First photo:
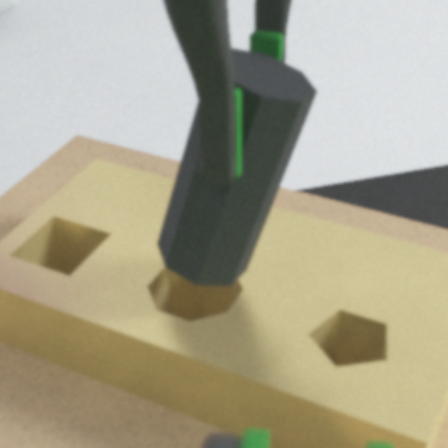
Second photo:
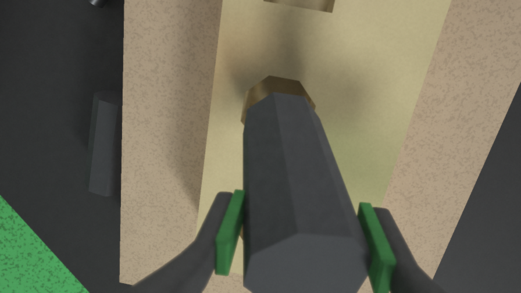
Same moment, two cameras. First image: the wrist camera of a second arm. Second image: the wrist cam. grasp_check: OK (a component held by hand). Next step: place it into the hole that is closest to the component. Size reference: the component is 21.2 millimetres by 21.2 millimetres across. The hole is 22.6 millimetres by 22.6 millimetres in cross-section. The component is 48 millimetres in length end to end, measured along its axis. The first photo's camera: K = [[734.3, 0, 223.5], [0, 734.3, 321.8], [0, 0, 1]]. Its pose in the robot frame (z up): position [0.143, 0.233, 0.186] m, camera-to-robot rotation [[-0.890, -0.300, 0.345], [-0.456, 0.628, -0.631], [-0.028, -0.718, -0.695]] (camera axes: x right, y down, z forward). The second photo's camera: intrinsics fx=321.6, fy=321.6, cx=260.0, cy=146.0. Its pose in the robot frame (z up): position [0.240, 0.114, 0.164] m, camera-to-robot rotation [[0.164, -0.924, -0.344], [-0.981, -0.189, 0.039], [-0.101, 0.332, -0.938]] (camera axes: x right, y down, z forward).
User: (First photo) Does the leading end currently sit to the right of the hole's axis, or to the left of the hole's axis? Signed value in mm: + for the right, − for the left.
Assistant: 2.2
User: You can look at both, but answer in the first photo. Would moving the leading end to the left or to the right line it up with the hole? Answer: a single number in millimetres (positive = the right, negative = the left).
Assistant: -2.2
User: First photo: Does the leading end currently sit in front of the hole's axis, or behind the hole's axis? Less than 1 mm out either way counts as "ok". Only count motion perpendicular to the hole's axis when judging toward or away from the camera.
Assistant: ok
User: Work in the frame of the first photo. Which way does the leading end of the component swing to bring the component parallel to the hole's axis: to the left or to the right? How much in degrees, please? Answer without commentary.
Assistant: Right, 18 deg
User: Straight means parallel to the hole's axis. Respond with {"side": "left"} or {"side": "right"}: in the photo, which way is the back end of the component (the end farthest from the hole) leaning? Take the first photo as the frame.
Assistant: {"side": "right"}
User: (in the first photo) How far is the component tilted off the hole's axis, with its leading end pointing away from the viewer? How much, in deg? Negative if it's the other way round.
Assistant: -2
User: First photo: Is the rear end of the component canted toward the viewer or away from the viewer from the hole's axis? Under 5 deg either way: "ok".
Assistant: ok
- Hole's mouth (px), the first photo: (195, 287)
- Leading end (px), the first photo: (202, 257)
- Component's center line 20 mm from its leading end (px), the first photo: (225, 188)
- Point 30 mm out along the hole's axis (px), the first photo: (187, 186)
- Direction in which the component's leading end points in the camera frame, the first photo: [-0.28, 0.72, 0.63]
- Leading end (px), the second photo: (280, 126)
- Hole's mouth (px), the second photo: (277, 113)
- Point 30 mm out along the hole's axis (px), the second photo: (270, 144)
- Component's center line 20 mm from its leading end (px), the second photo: (288, 171)
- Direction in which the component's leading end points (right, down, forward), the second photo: [-0.05, -0.58, 0.81]
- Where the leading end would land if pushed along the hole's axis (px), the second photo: (282, 119)
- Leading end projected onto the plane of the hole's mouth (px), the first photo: (203, 285)
